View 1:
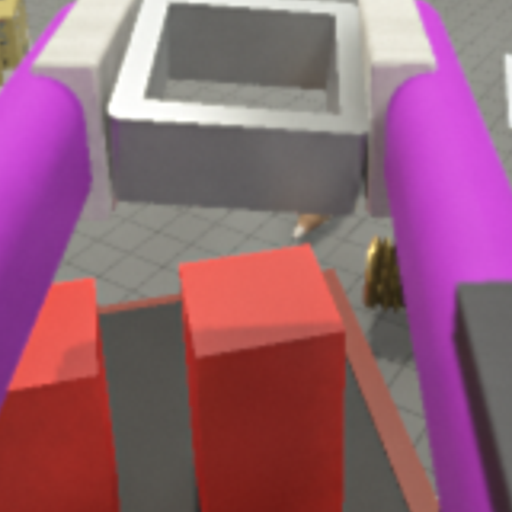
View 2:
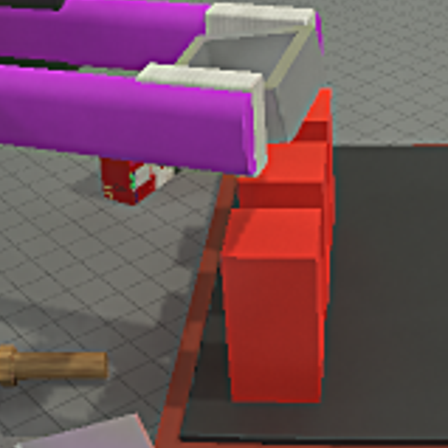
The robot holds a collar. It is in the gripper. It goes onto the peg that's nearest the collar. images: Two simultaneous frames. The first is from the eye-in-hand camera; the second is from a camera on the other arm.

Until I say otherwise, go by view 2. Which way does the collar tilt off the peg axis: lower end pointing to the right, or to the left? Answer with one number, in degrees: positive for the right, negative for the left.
12
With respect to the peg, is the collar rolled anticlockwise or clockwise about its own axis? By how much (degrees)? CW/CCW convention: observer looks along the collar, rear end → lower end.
Clockwise, 14°
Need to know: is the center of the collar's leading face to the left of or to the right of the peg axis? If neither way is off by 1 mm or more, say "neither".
Left
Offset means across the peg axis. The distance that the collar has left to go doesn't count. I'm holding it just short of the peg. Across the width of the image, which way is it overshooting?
To the left.
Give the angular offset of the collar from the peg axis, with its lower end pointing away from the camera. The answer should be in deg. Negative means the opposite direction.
2
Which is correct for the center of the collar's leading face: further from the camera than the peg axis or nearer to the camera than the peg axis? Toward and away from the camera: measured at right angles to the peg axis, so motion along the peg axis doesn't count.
Further
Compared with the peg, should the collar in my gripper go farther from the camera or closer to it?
It should go closer to the camera.
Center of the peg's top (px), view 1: (257, 295)
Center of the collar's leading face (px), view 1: (242, 134)
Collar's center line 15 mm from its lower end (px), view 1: (247, 53)
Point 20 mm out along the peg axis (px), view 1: (254, 197)
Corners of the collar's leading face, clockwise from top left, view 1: (148, 64), (347, 79), (356, 219), (110, 202)
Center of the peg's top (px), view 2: (272, 232)
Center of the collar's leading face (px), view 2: (249, 111)
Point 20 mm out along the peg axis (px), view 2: (268, 166)
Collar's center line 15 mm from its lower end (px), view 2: (234, 59)
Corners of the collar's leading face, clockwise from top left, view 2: (212, 84), (328, 74), (291, 143), (165, 150)
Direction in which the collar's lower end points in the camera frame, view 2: [0.25, 0.87, 0.43]
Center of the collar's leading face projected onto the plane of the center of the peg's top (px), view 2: (256, 227)
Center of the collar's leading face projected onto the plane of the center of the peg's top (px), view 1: (249, 314)
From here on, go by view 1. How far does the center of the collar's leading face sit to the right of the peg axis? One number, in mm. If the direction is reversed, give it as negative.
-1.6
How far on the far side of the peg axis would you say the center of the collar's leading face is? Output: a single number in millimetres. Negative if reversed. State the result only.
-4.8
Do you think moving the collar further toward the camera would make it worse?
Yes
